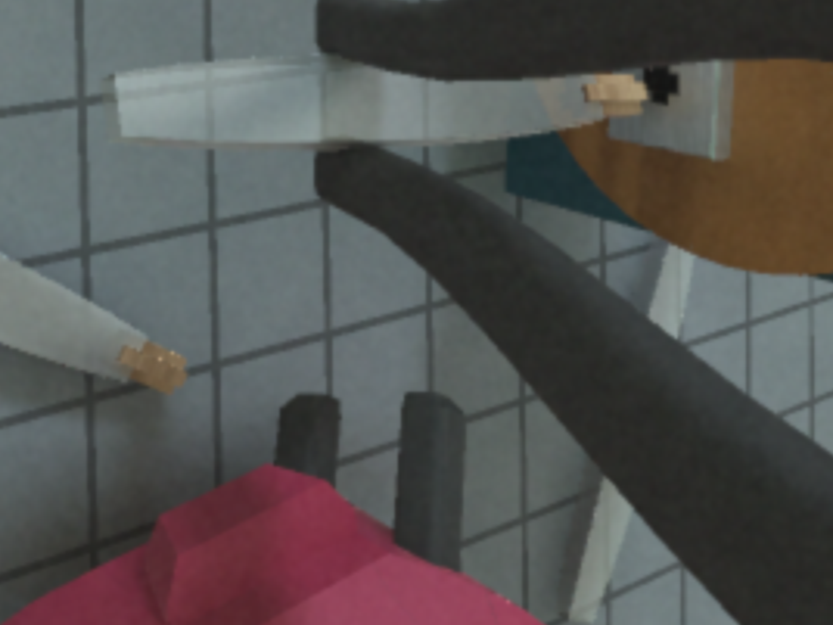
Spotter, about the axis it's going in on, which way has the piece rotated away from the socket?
Counterclockwise
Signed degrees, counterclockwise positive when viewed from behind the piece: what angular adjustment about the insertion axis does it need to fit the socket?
-22
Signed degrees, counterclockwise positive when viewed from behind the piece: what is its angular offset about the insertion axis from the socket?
+22
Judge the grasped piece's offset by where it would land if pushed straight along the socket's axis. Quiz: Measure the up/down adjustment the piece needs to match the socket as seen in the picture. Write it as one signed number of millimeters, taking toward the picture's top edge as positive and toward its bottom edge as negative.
+1.7 mm
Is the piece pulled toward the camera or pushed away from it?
pushed
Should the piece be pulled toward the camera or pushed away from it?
pulled
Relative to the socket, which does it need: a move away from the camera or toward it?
toward
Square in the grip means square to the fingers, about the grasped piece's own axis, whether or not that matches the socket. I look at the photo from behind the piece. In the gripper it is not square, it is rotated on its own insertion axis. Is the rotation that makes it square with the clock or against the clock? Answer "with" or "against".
with
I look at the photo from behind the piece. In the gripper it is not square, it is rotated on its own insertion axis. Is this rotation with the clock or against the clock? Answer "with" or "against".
against
